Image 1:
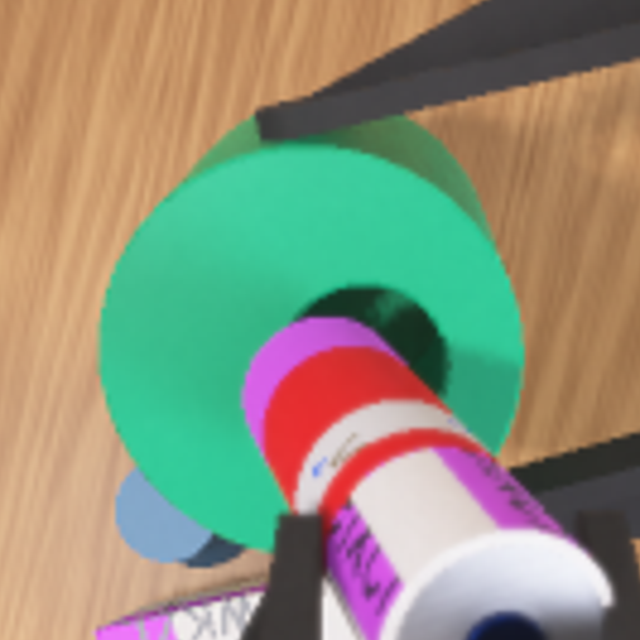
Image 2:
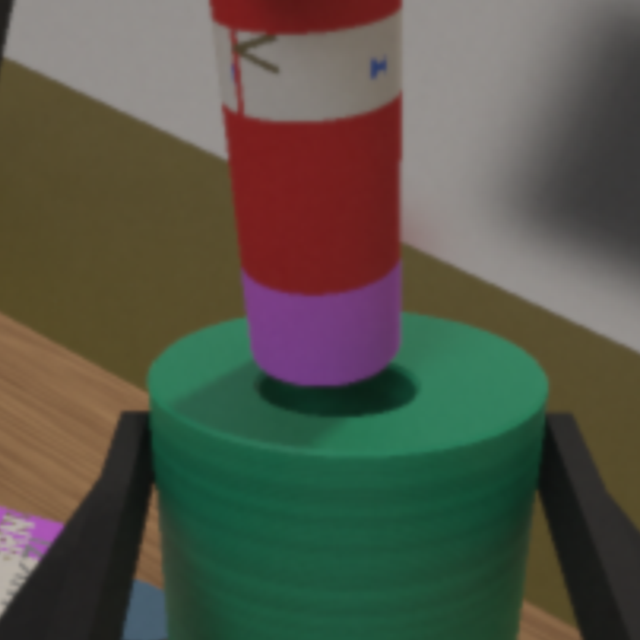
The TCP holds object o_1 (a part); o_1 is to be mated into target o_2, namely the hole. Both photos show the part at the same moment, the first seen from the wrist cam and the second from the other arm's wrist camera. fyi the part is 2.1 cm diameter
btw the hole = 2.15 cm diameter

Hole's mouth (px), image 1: x=365, y=366
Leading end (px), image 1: x=322, y=394
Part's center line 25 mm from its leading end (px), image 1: x=369, y=460
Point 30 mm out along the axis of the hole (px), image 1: x=360, y=443
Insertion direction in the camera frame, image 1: [0.00, -0.39, 0.92]
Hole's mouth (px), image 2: x=337, y=383
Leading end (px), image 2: x=325, y=343
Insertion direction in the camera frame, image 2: [-0.01, 0.92, 0.40]
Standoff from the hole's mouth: 3.6 mm
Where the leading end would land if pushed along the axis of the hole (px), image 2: x=325, y=367
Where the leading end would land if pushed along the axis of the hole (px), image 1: x=323, y=386

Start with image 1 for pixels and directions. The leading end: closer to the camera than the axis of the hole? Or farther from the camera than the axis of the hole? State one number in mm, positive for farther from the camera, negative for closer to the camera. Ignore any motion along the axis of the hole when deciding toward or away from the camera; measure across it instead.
3.3

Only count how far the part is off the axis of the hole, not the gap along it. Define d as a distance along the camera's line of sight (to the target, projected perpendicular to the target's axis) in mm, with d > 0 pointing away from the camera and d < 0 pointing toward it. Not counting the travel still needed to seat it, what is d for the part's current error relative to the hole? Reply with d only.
3.3

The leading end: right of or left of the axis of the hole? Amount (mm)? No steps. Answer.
5.2 mm left

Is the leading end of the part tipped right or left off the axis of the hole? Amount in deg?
15° left

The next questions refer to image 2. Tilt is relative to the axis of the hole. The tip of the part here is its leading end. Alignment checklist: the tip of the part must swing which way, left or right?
left

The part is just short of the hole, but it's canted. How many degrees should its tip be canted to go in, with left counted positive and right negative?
+3°
